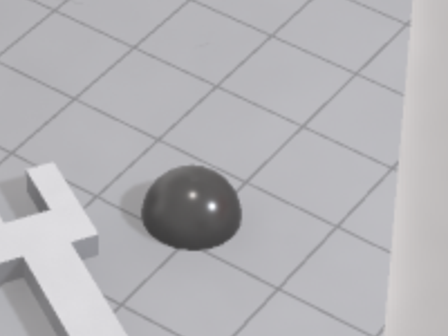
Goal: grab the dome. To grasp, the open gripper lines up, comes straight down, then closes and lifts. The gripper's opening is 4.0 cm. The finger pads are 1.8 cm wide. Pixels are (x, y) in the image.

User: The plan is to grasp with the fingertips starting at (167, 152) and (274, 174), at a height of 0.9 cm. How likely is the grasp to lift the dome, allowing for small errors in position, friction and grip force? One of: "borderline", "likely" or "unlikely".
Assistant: unlikely
